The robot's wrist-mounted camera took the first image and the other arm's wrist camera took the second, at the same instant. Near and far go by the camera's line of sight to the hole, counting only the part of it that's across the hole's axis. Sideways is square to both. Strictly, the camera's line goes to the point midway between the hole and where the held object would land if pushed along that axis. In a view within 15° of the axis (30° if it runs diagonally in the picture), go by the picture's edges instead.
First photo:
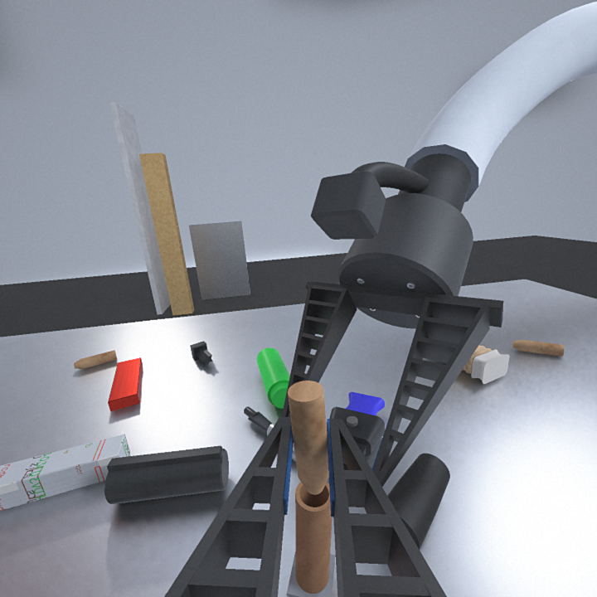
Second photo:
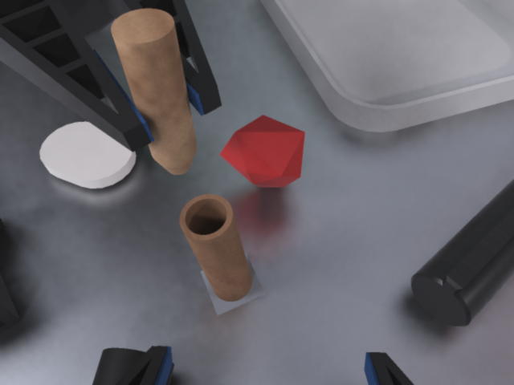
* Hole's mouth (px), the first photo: (314,493)
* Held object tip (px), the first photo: (315,486)
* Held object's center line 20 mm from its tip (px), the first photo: (310,440)
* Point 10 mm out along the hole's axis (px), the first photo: (314,473)
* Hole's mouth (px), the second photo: (206,216)
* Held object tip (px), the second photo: (178,166)
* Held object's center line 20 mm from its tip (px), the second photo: (163,106)
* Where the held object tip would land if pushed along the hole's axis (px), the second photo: (191,195)
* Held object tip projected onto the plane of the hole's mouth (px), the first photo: (314,515)

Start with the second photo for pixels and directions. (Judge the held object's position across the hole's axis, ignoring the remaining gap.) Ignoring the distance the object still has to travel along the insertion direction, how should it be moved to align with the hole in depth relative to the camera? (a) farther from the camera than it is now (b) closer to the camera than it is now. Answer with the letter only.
b

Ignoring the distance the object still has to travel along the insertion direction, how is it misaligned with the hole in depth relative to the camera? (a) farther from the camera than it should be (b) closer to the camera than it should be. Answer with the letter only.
a

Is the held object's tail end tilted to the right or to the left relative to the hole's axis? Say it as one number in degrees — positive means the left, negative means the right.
-5.5

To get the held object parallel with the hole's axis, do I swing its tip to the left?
No
